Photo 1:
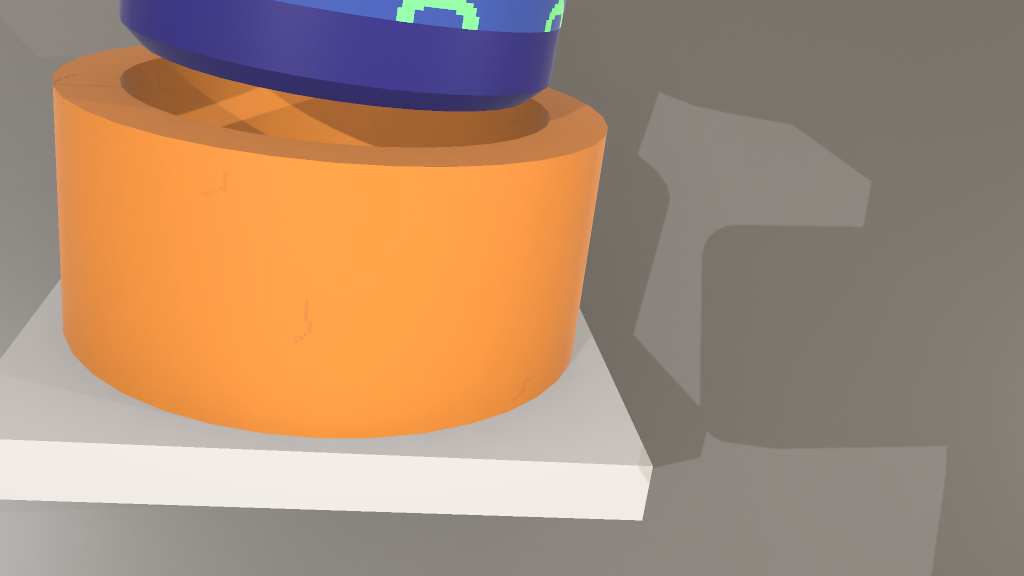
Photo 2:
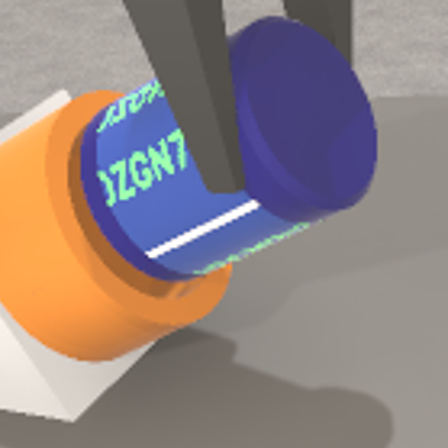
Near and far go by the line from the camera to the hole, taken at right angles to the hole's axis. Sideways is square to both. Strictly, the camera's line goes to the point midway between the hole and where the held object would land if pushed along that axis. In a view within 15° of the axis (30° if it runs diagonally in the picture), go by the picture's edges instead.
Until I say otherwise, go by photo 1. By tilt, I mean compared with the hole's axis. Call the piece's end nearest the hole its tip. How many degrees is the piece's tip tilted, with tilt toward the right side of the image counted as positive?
-3°

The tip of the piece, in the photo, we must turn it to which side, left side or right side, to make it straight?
right

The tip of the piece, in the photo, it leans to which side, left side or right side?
left

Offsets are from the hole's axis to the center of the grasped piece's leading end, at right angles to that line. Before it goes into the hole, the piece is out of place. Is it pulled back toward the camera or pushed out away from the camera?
Pulled back

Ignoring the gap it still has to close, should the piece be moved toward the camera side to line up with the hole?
No

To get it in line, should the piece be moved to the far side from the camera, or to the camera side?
To the far side from the camera, 1.8 mm.
